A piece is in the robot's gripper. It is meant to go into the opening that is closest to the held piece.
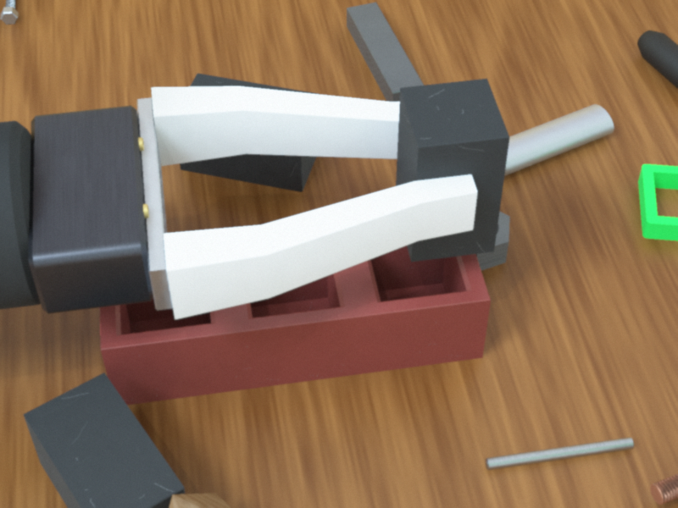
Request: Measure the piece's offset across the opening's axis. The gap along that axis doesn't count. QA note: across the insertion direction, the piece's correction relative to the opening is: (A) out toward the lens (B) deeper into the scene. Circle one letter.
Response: A
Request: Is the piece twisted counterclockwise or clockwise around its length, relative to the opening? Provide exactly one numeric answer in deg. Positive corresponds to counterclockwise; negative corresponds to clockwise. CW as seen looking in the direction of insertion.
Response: 0
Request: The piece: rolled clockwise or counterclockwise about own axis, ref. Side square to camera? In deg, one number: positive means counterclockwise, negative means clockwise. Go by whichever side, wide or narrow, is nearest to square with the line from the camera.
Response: +16
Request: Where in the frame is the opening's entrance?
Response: (415, 261)
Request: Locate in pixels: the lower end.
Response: (443, 227)
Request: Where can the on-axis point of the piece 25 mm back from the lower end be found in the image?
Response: (447, 180)
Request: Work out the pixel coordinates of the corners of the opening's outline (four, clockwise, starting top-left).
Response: (365, 235), (447, 225), (467, 288), (380, 299)
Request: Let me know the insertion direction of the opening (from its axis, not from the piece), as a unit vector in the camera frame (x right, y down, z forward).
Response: [0.00, 0.67, 0.74]
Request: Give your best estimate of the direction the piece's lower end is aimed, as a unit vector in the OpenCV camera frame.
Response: [0.00, 0.67, 0.74]
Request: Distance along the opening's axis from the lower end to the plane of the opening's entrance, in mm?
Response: 11 mm
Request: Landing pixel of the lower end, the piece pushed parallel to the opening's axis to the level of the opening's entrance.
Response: (441, 246)
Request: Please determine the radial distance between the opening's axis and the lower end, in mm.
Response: 14 mm
